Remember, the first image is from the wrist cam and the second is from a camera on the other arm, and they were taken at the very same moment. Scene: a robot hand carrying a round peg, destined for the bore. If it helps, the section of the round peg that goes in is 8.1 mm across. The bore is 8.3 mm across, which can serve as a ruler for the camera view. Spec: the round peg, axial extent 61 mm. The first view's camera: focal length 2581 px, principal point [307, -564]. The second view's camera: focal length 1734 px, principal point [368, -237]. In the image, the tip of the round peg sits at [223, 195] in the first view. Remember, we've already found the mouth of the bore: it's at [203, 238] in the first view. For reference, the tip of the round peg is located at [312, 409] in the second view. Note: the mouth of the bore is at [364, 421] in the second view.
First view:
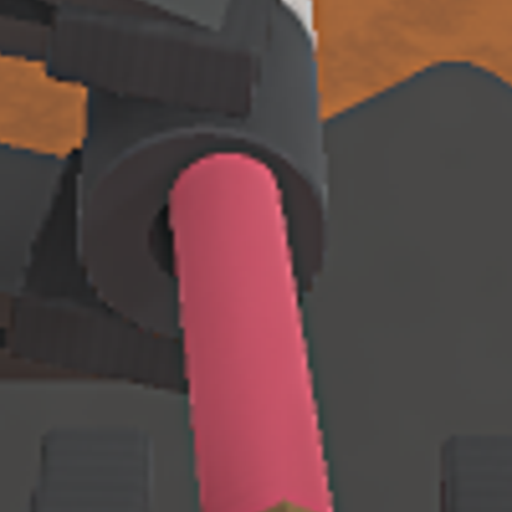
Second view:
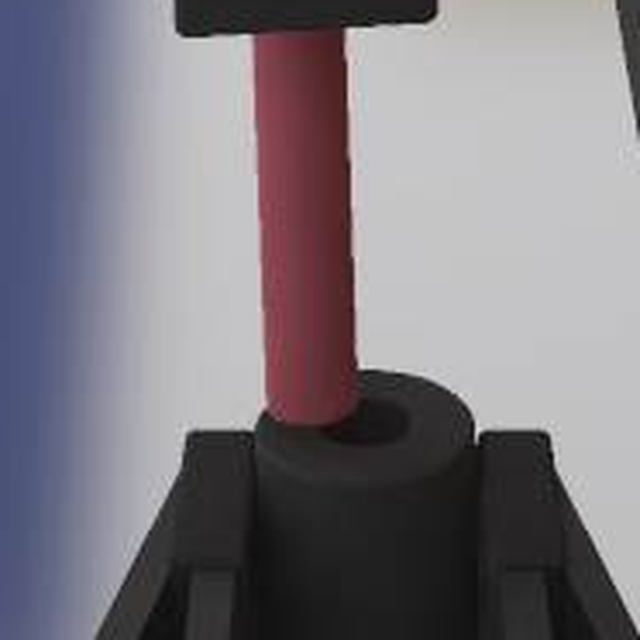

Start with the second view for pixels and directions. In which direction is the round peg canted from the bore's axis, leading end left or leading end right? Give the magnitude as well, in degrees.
0°

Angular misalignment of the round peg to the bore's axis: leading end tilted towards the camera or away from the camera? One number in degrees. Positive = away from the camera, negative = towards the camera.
-4

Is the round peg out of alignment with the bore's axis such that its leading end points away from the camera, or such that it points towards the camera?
Towards
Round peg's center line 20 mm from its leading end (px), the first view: [247, 370]
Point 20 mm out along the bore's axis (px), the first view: [204, 417]
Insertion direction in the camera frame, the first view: [-0.04, -0.32, 0.95]
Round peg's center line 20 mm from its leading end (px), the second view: [304, 187]
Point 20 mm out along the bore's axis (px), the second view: [359, 204]
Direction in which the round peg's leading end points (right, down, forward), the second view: [0.03, 1.00, 0.08]
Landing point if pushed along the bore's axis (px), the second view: [312, 417]
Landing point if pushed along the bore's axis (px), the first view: [223, 189]

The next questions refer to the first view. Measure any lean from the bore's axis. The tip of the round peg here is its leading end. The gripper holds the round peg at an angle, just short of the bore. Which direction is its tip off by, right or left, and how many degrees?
Left, 4 degrees

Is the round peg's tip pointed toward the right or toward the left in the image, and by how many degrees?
Toward the left, 4°

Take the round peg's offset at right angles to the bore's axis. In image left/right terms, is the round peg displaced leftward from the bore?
No

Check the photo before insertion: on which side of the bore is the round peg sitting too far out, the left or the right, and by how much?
The right, 1.6 mm

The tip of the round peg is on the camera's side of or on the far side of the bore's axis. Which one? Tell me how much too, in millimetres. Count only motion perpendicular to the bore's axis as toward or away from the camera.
4.4 mm to the camera's side

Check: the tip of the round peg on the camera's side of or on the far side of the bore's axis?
Camera's side
